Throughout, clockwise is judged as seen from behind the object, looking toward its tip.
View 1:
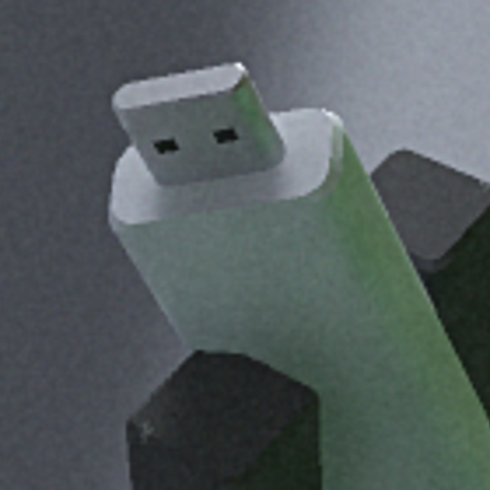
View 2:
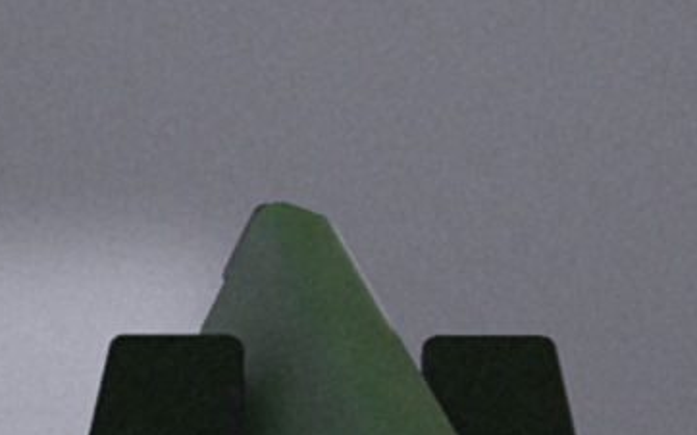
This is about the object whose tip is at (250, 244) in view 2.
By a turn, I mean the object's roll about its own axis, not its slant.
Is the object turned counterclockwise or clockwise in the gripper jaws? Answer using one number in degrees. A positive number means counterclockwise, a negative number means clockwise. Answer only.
-27.0
